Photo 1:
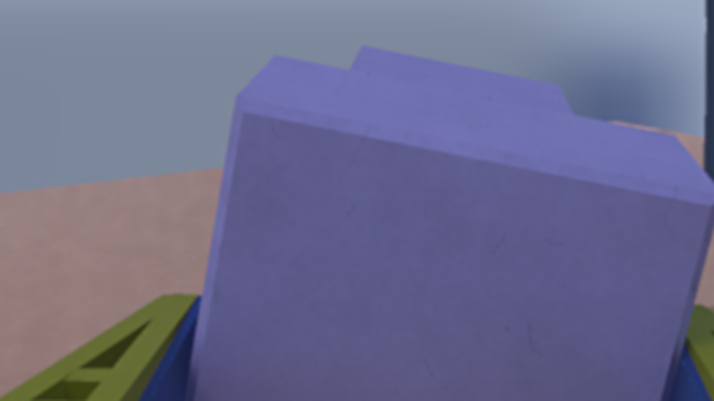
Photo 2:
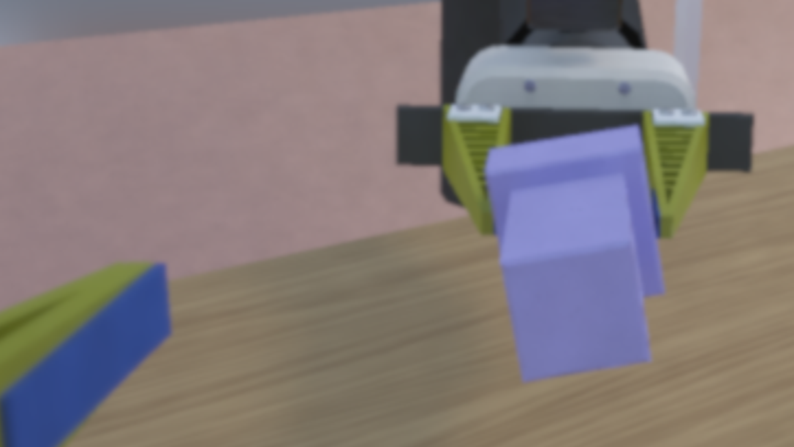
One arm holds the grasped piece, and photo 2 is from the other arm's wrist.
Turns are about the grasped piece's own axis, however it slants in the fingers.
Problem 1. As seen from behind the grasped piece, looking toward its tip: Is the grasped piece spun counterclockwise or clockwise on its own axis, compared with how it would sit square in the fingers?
Clockwise
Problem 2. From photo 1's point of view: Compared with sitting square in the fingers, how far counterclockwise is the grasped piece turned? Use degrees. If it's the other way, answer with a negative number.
-11
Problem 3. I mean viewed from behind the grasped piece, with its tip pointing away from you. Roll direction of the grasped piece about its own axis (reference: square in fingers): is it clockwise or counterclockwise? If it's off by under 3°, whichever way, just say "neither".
Clockwise
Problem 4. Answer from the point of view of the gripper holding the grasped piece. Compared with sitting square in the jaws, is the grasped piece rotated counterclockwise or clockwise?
Clockwise
